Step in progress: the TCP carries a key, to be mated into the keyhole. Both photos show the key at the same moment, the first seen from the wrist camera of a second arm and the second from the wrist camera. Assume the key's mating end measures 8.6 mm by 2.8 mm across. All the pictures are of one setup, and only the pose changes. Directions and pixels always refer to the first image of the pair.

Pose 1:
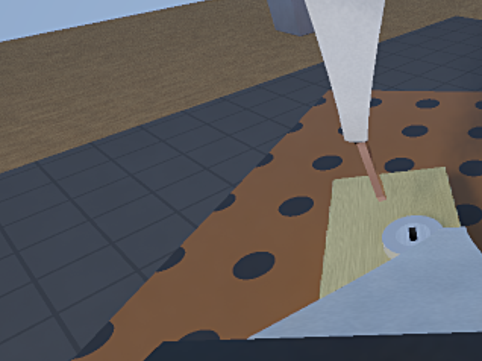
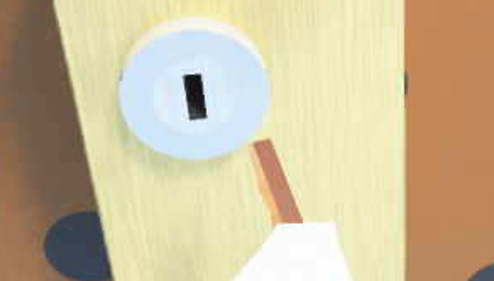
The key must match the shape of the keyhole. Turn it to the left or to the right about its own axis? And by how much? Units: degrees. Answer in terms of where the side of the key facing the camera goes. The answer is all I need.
0.0 degrees

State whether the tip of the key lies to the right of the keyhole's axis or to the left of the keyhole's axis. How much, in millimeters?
9.5 mm left

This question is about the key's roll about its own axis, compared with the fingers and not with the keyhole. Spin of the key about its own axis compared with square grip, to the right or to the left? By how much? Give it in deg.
3.1 degrees right

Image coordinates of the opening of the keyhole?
(412, 234)

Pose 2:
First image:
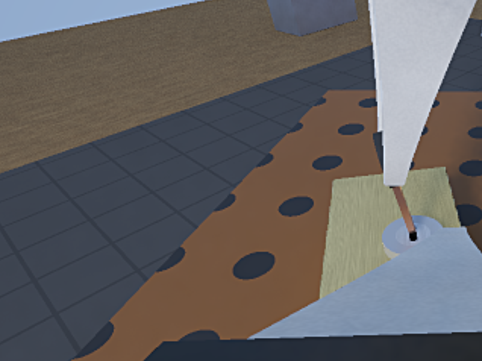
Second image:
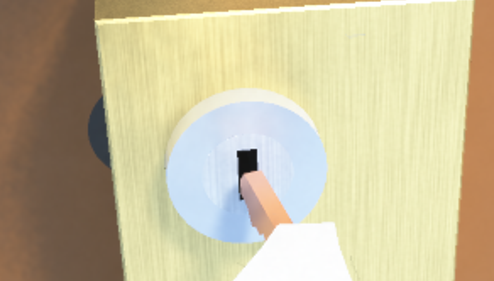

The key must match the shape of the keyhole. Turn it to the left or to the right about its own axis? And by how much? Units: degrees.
2.9 degrees left

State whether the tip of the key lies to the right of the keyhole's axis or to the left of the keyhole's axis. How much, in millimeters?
0.0 mm

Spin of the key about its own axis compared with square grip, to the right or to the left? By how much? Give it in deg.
1.3 degrees right

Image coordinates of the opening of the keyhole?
(412, 234)

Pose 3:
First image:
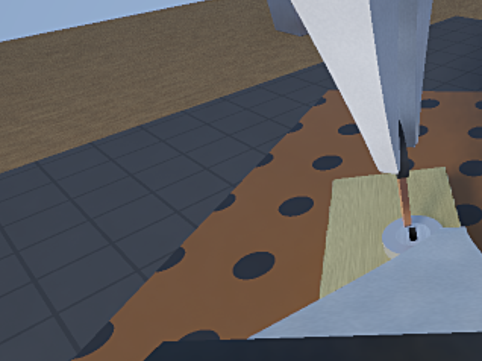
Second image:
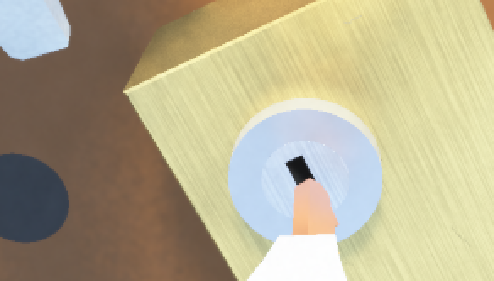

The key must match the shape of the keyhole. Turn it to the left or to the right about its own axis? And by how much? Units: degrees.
7.5 degrees left

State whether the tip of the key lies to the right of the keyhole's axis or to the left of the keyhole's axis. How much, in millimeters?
1.8 mm left

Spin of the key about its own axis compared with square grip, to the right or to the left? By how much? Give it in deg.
29.9 degrees right

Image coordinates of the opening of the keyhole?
(412, 234)
